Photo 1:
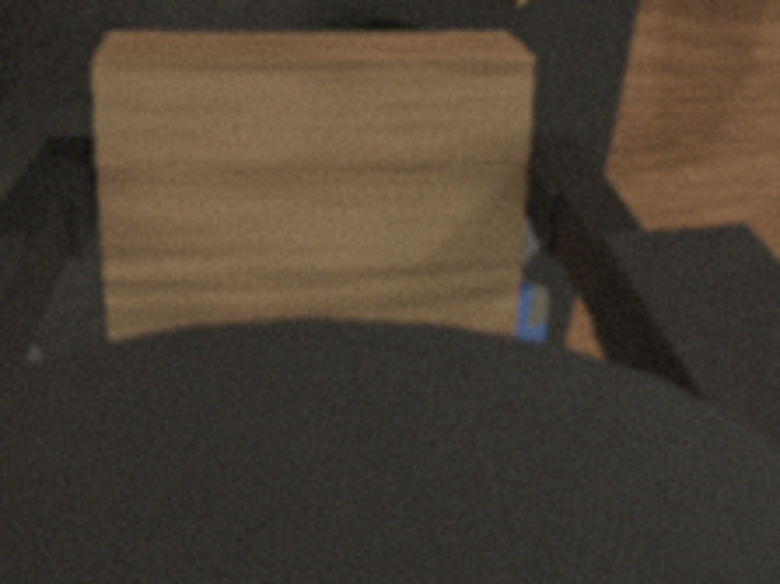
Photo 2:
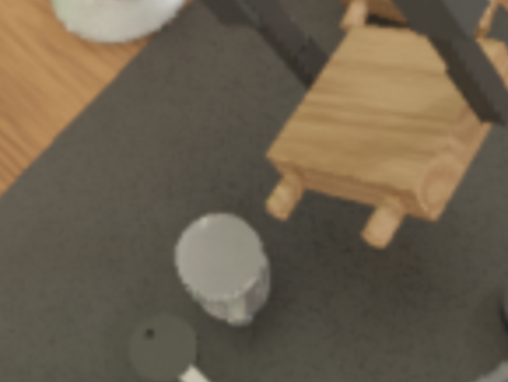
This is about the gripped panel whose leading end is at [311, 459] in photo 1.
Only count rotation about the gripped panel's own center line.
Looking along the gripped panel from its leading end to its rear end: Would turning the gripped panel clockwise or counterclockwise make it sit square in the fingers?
counterclockwise

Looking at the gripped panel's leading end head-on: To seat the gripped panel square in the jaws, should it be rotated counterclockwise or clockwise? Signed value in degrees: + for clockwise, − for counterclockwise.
-3
